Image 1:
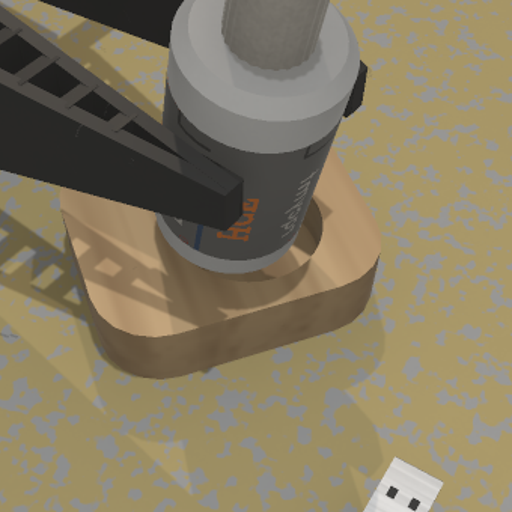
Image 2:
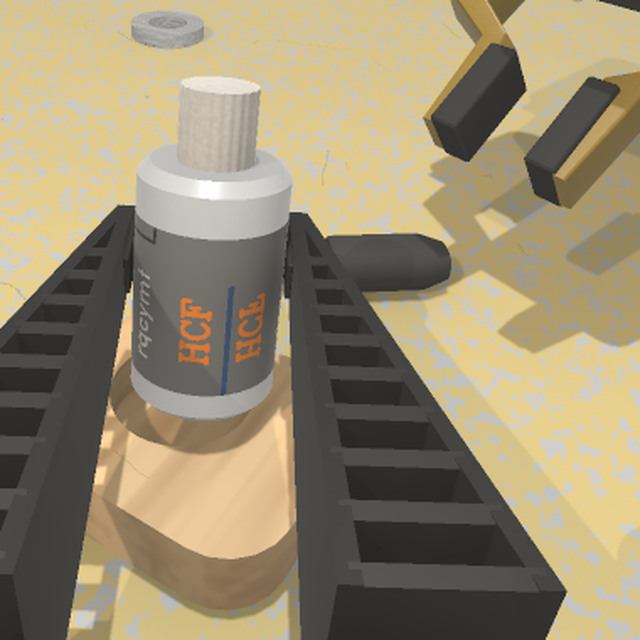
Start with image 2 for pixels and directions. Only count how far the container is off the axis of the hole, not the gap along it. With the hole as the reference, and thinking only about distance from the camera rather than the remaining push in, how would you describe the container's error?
Closer to the camera than the target
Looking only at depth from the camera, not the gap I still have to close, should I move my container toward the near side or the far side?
Toward the far side.
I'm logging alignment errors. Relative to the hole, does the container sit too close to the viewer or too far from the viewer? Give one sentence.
It sits too close to the viewer.
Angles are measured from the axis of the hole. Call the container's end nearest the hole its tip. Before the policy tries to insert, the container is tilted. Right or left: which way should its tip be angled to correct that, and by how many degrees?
Right, 2 degrees
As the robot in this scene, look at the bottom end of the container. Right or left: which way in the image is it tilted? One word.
left
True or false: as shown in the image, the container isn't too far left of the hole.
True
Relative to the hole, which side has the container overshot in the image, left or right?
Right
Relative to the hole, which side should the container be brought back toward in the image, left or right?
Left
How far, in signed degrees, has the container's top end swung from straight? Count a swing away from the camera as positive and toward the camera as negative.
+11°
